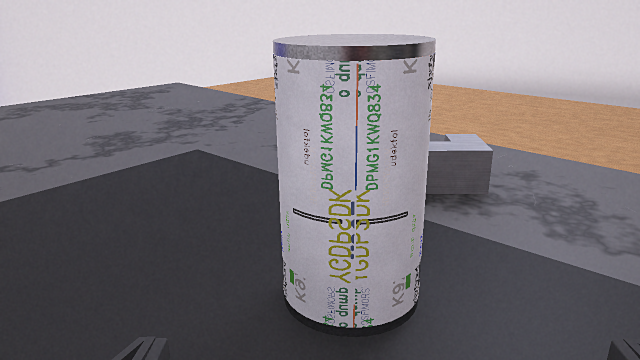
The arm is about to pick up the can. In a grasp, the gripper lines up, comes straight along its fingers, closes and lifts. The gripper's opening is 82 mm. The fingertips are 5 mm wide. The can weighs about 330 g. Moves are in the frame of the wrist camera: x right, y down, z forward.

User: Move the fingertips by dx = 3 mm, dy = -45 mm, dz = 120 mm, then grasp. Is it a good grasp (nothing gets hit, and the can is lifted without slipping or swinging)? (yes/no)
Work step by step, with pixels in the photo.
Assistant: Open fingertips: (262, 150) and (449, 149)
Their height above the table: 75 mm
Way in: clear.
The fingers overlap it by 31 mm from their tips.
Width at the pads: 65 mm
Once gripped, the pads press on it about 5° from head-on.
Weight: about 330 g
Center of mass: (351, 178)
The pads can hold that.
Answer: yes

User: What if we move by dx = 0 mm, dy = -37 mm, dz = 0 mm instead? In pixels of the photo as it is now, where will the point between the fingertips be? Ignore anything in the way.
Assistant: (386, 148)

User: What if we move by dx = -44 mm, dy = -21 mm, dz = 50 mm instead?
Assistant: (211, 215)

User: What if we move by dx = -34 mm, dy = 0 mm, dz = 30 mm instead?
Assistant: (233, 306)
